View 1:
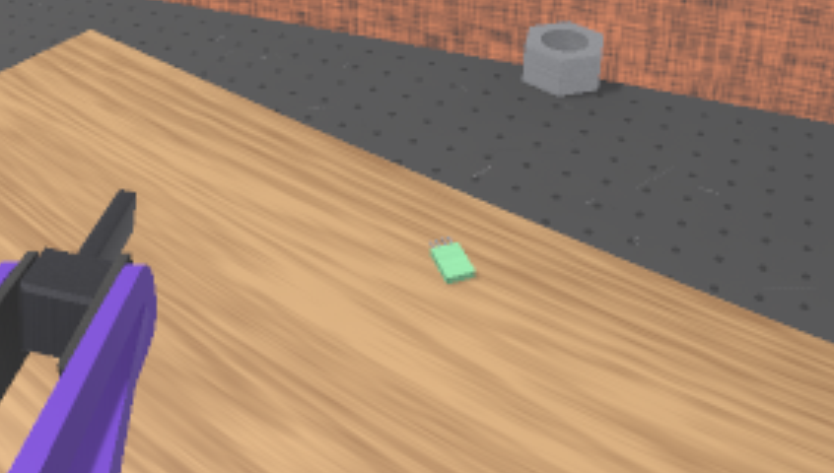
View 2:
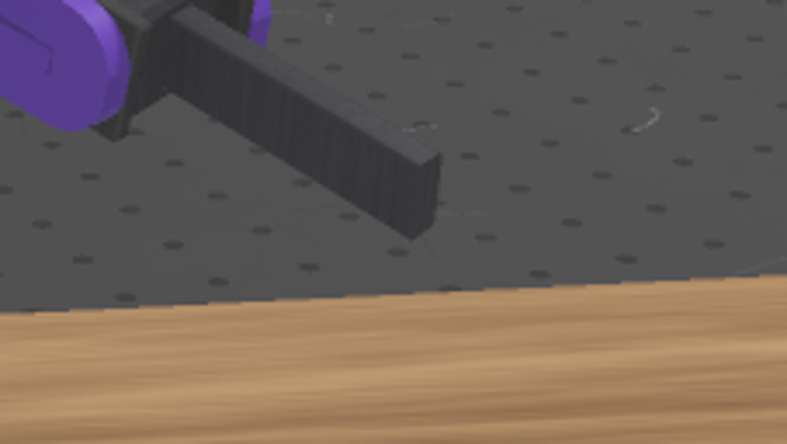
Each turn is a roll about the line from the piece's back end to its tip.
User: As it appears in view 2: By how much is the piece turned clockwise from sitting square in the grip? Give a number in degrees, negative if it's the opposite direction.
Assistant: -12
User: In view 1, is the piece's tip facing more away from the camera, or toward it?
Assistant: Away
